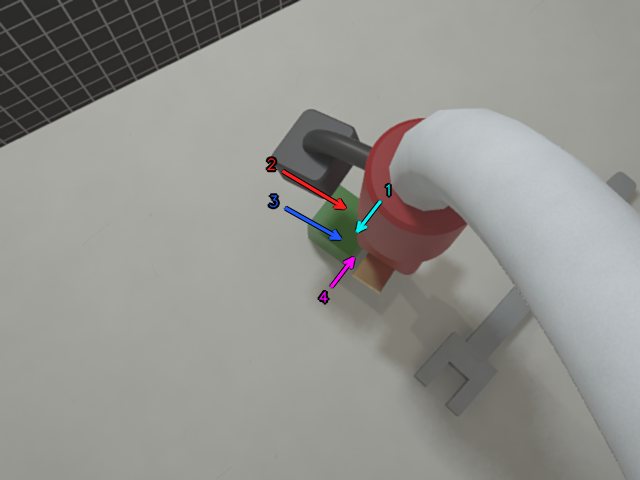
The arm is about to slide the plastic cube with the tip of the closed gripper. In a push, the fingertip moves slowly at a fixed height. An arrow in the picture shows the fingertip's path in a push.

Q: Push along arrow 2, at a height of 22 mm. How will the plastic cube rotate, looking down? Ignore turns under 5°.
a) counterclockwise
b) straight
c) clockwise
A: c

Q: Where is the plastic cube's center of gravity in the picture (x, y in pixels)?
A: (343, 227)
